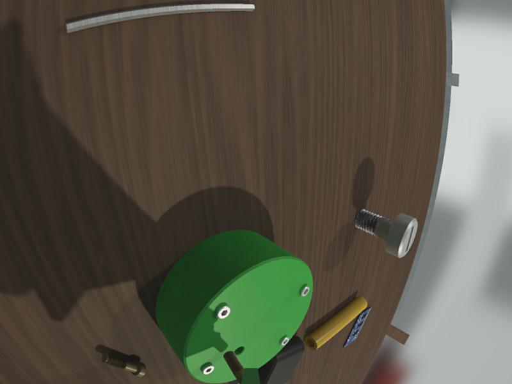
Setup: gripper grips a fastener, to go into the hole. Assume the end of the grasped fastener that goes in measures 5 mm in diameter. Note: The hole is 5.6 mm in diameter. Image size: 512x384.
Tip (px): [228, 354]
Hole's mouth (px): [239, 351]
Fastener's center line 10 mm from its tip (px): [238, 371]
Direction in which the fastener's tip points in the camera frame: [-0.46, -0.27, 0.84]
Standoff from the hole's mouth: 0.0027 m
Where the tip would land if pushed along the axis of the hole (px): [224, 350]
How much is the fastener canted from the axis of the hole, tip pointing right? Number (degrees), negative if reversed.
9
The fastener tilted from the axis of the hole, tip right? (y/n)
Yes
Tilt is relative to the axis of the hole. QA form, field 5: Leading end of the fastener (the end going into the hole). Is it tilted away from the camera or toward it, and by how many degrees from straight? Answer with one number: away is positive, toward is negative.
7°
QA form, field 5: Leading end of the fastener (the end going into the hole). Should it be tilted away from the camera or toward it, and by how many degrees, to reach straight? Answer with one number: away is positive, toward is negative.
-7°
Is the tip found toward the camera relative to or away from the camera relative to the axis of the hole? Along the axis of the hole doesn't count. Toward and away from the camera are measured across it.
Toward
